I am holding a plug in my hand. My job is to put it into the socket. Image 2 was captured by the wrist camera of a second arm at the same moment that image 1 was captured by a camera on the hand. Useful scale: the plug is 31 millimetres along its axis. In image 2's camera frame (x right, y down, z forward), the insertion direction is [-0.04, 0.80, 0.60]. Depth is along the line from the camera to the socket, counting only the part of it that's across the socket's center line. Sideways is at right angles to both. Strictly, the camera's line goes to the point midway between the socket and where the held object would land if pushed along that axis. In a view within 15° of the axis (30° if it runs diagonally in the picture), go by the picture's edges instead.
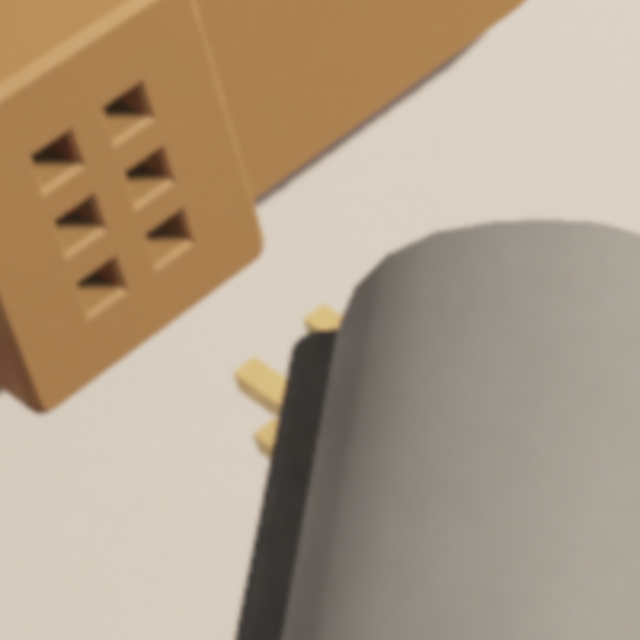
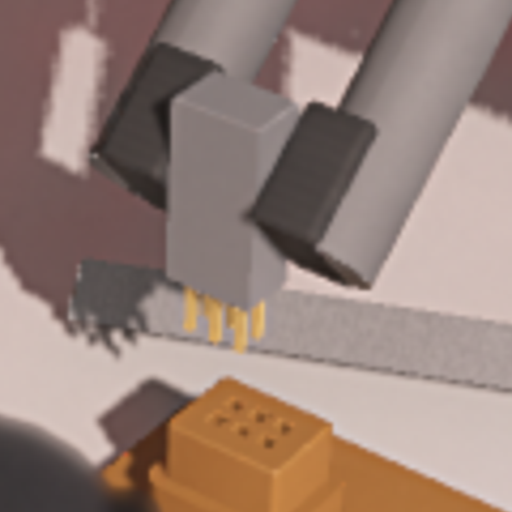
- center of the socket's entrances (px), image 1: (114,202)
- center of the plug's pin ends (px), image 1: (300,408)
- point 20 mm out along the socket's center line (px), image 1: (454,429)
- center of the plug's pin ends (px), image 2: (223,332)
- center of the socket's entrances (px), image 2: (250,421)
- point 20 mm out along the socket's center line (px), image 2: (258,281)
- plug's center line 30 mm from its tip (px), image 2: (235,108)
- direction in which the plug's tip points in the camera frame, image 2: [-0.04, 0.80, 0.60]
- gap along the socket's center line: 11 mm
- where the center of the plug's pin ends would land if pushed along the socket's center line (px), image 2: (220,404)
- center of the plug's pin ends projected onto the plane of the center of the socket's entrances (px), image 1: (132,292)

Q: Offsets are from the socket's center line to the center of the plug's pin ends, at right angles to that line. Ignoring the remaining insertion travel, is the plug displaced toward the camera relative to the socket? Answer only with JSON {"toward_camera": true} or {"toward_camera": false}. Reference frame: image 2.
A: {"toward_camera": false}

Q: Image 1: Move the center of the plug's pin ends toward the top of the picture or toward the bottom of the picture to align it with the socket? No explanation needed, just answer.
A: up

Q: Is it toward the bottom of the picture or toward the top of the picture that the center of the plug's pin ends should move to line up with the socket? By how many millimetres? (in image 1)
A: up, 3 mm

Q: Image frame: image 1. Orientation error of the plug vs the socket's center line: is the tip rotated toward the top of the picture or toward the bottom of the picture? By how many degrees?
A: 0°
